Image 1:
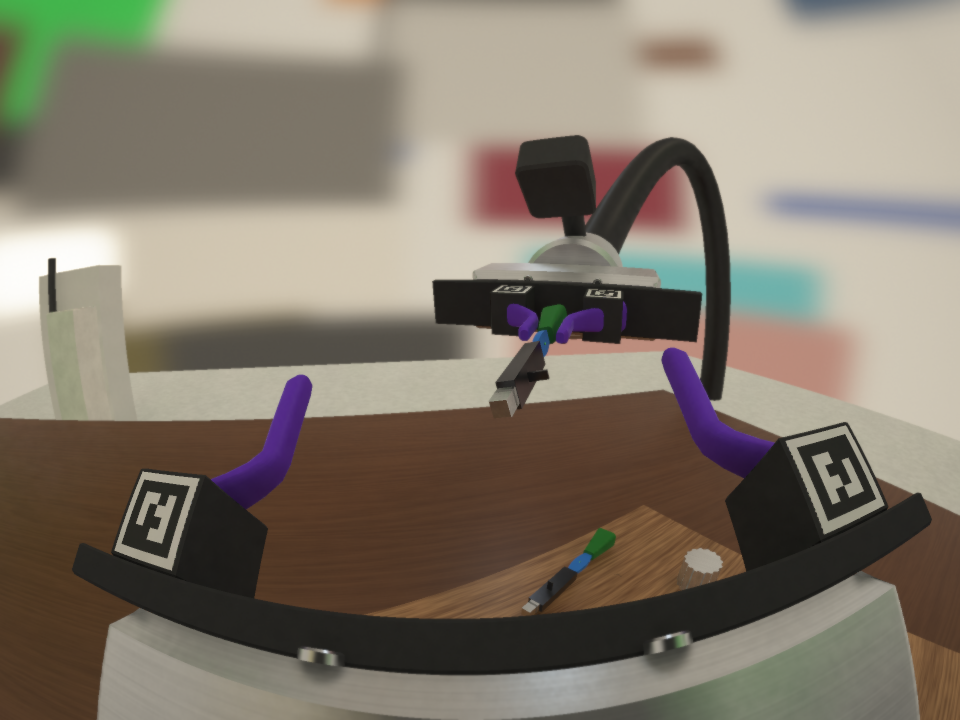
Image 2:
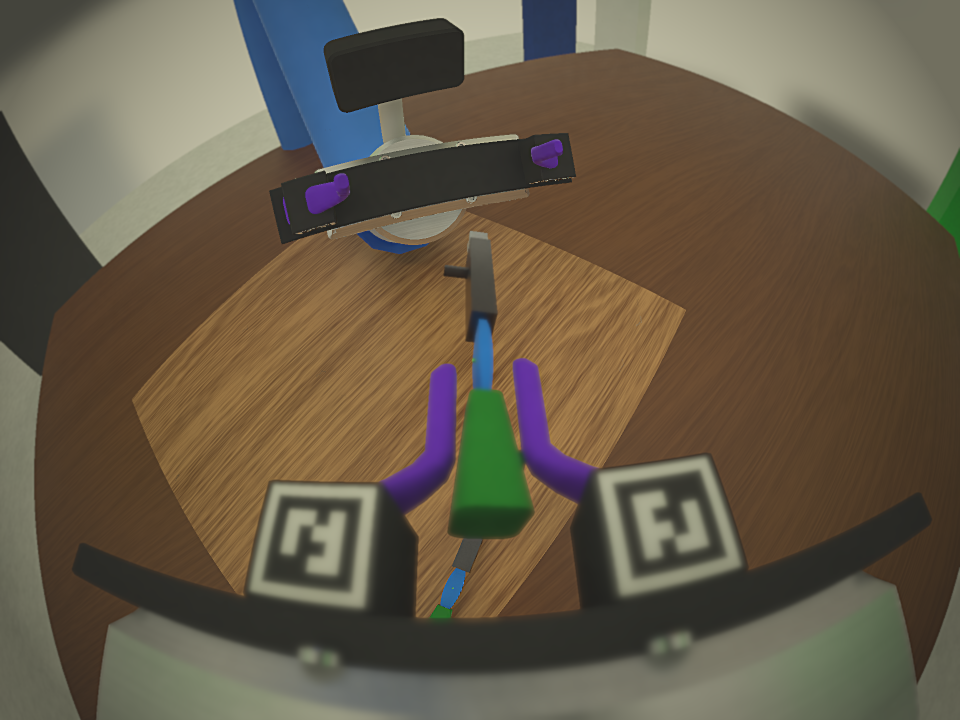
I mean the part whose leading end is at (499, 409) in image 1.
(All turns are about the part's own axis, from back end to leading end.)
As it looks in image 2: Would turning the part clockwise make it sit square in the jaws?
no
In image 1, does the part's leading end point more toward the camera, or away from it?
toward
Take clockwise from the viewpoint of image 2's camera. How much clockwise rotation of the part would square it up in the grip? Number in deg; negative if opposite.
-14
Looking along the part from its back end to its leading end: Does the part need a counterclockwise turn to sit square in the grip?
yes
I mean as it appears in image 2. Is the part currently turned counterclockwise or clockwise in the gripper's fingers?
clockwise
